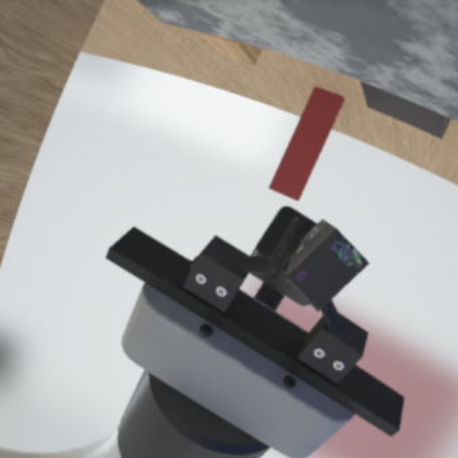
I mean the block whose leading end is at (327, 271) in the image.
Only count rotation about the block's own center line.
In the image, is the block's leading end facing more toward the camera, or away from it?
toward
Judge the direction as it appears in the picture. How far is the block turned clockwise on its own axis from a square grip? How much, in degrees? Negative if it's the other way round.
+13
